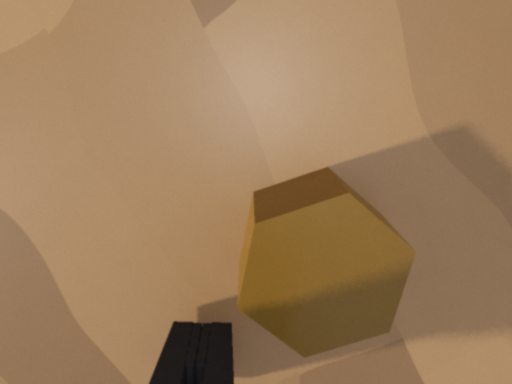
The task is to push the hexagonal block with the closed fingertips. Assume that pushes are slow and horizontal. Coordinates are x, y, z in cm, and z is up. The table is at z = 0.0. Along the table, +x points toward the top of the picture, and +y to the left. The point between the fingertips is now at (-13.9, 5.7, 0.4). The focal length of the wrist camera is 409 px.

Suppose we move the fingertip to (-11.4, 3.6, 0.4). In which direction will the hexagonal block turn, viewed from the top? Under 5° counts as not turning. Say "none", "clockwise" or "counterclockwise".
none

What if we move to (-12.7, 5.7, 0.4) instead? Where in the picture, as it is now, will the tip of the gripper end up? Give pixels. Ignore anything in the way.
(200, 321)
